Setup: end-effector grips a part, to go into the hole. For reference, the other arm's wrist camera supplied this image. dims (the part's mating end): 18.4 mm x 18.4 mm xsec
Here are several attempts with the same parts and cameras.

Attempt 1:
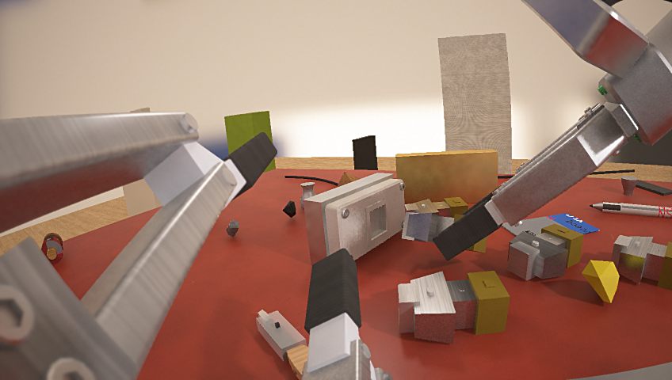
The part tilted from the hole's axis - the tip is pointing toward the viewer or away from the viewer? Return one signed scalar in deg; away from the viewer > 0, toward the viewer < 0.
+1
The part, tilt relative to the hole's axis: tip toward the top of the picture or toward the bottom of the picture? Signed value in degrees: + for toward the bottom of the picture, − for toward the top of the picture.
+1
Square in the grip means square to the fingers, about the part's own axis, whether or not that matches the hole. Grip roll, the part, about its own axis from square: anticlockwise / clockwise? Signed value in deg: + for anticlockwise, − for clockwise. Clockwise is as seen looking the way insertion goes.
-26
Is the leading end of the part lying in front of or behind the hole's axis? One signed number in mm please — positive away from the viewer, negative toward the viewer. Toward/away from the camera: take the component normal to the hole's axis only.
-4
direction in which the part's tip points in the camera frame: [-0.77, -0.06, 0.64]

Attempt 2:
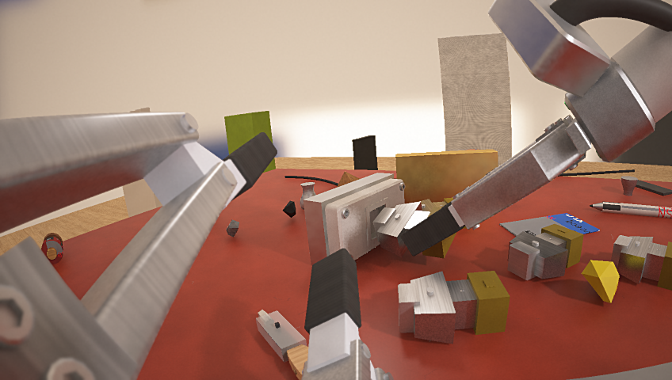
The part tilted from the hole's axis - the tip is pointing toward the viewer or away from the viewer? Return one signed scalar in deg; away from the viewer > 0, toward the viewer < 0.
-3
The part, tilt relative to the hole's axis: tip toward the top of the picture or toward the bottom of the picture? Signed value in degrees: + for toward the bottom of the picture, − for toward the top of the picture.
+1
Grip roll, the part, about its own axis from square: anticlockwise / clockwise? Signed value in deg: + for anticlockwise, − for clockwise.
+18
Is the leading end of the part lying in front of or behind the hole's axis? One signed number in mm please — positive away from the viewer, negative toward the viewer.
-4
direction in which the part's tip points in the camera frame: [-0.81, -0.07, 0.59]

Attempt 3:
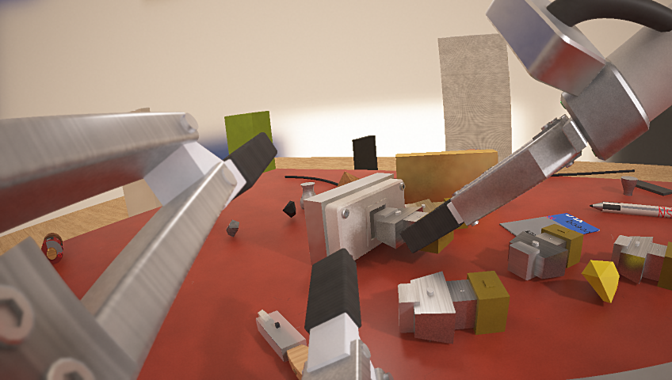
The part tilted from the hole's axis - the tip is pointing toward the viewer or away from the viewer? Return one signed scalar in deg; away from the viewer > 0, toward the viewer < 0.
0
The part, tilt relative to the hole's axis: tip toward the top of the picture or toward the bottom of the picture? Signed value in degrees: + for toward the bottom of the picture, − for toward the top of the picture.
0
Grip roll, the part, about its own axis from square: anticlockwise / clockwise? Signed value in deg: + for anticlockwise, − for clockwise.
0
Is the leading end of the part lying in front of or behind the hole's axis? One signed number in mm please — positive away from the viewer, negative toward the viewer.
0
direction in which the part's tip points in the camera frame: [-0.77, -0.08, 0.63]

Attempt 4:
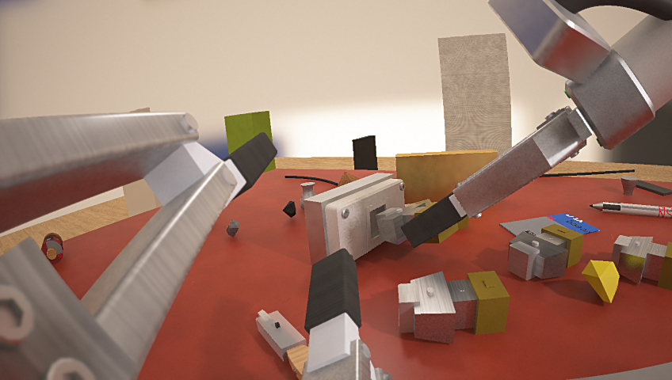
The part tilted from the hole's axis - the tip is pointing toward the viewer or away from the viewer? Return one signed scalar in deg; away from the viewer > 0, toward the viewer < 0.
+9
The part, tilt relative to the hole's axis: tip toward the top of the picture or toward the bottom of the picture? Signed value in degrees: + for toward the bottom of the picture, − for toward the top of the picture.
+8
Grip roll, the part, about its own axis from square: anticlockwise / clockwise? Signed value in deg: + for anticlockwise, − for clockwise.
0
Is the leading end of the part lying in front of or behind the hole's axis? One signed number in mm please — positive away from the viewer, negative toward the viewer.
+2
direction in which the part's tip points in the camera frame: [-0.69, 0.08, 0.72]

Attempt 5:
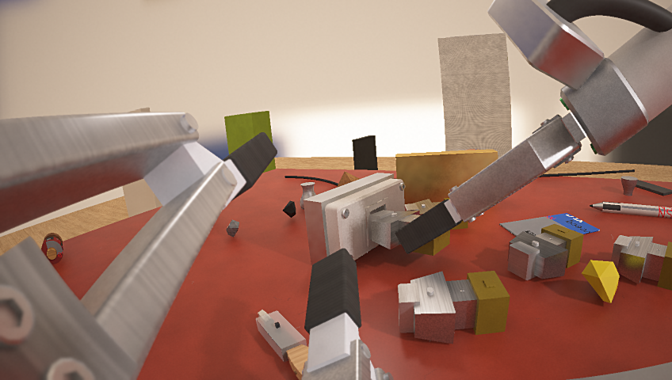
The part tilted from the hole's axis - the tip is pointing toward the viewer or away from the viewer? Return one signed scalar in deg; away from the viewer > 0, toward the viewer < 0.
0
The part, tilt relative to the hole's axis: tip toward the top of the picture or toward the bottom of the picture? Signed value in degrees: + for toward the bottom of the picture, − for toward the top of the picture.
0
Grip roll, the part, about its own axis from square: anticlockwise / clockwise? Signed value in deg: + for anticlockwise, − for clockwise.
0
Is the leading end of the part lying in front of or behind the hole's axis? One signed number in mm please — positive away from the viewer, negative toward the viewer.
-5
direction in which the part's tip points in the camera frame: [-0.77, -0.08, 0.63]

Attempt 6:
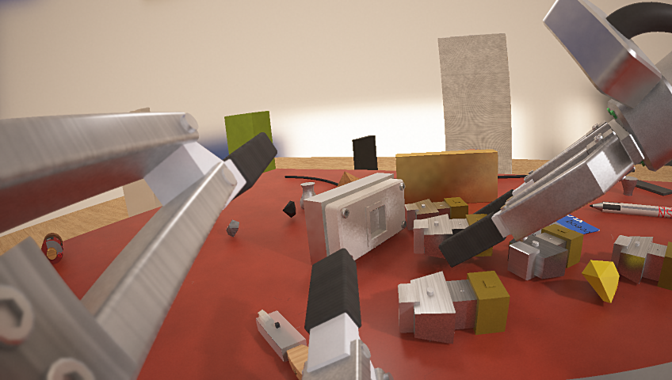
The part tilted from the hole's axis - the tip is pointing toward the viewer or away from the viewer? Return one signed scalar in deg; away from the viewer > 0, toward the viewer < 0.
-25
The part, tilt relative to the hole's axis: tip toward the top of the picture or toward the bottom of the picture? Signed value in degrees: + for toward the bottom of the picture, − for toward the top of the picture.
+10
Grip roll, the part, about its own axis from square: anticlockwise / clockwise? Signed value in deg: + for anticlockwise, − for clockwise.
-2
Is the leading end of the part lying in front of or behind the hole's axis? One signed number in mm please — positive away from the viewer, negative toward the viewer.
-4
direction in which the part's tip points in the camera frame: [-0.97, 0.03, 0.23]
